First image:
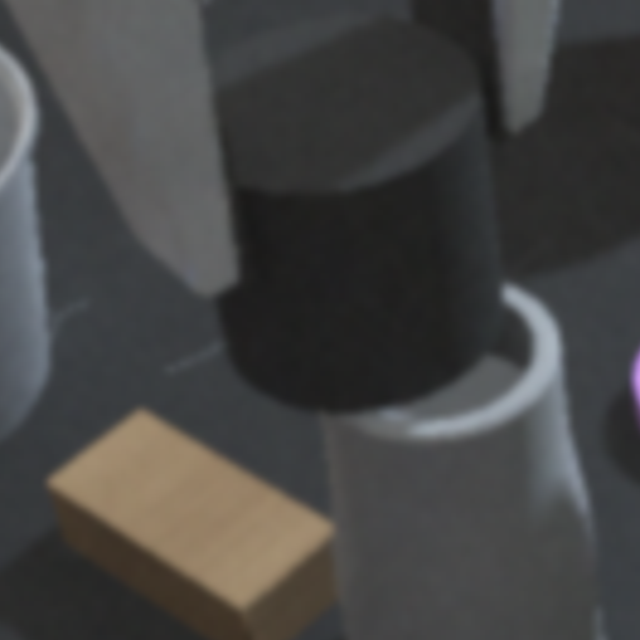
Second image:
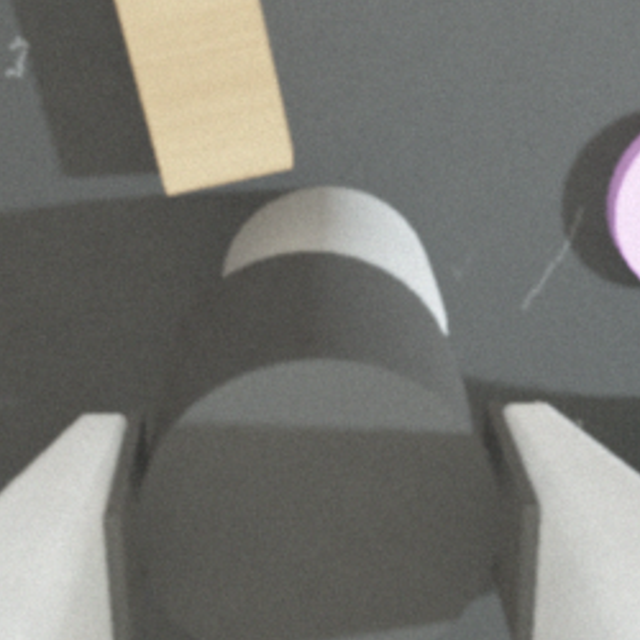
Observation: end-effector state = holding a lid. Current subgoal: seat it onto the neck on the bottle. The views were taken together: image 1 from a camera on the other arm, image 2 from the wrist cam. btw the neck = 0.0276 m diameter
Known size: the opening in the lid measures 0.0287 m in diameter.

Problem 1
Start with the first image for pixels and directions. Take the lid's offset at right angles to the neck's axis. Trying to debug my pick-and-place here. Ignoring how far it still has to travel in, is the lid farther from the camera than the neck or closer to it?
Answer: Farther
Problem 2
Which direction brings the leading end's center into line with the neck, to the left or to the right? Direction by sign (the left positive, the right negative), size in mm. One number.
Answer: -7
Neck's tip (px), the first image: (435, 351)
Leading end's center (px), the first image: (364, 319)
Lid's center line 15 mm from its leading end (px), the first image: (346, 213)
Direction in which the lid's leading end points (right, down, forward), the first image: [0.12, 0.83, 0.54]
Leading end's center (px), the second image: (310, 388)
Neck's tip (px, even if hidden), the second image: (343, 442)
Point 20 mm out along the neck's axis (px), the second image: (354, 533)
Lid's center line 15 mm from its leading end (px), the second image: (314, 450)
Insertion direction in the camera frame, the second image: [-0.03, -0.37, 0.93]
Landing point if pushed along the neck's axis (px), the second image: (309, 380)
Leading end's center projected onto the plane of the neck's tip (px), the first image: (366, 334)
